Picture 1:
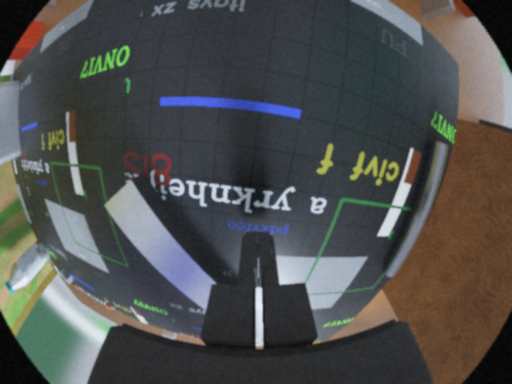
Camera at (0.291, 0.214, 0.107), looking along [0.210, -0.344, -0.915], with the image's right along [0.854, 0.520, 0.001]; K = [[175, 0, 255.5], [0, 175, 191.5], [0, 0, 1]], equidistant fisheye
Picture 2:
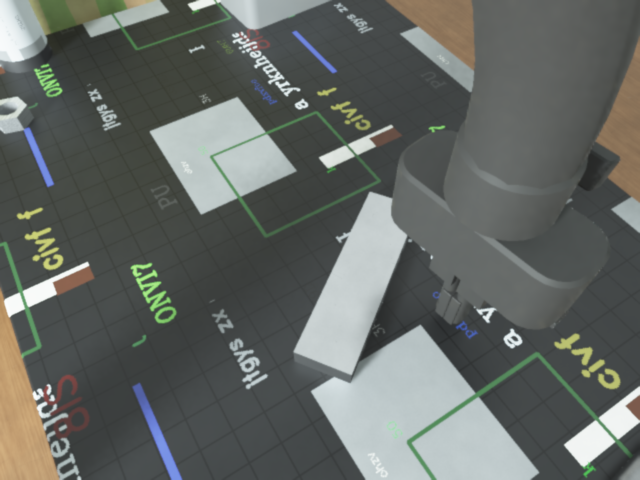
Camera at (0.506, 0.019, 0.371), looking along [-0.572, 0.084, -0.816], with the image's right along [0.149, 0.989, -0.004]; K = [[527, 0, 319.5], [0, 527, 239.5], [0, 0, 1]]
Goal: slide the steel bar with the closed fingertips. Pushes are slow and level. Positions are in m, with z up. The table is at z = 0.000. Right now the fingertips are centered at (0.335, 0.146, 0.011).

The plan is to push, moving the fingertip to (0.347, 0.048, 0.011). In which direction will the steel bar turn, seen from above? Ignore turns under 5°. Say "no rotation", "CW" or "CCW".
CW

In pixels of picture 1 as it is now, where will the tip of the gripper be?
(218, 303)

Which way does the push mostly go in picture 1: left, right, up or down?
down
